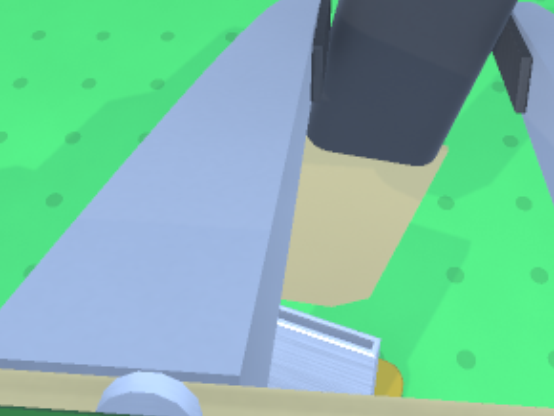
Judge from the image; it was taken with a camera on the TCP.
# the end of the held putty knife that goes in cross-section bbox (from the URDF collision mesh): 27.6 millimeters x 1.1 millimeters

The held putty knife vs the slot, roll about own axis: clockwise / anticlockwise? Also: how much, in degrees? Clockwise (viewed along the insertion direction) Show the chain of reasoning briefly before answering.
Across its tip, its midline runs from [274, 296] to [331, 305]
Matched to the slot, that would run from [276, 289] to [330, 313]
So it's rolled about 15° anticlockwise
So: Anticlockwise, 15 degrees

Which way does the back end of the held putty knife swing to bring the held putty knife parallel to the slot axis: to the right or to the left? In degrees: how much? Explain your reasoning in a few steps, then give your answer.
Tip at [302, 301]
50 mm back along its center line: [348, 188]
If it were straight, that would be at [300, 171]
The difference has a component of 47.6 px to the right
At about 5.36 px/mm, that's 47.6 / 5.36 = 8.9 mm
Its back end leans asin(8.9 / 50) = 10° that way, so its tip points to the left
So: Left, 10 degrees

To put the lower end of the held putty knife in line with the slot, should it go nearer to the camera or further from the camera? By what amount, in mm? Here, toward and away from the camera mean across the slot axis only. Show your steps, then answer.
Tip at [302, 301], slot at [315, 326]
Gap along the axis ≈ 11.8 mm
Pushed straight in, it lands at [303, 325]
Its miss has a component of 1.1 px further from the camera
Scale that way ≈ 4.03 px/mm
Offset = 1.1 / 4.03 = 0.3 mm
So: Nearer, 0.3 mm

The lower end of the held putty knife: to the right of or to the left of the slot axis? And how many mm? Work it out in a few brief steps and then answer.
Tip at [302, 301], slot at [315, 326]
Gap along the axis ≈ 11.8 mm
Pushed straight in, it lands at [303, 325]
Its miss has a component of 12.3 px to the left
Scale that way ≈ 4.16 px/mm
Offset = 12.3 / 4.16 = 3.0 mm
So: Left, 3.0 mm

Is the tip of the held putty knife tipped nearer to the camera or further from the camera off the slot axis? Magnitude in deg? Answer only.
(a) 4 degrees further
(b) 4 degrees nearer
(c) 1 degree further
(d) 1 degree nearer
a

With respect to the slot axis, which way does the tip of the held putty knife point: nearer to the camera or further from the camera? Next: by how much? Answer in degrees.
Further, 4 degrees

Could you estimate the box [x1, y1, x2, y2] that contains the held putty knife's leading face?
[274, 295, 331, 306]

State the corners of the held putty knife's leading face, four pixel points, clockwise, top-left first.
[274, 295], [331, 304], [331, 306], [274, 298]

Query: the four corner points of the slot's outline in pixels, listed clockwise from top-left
[262, 303], [374, 341], [371, 350], [258, 311]

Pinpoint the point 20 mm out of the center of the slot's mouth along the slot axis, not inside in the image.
[315, 284]

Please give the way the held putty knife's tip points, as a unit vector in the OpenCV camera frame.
[-0.19, 0.68, 0.71]
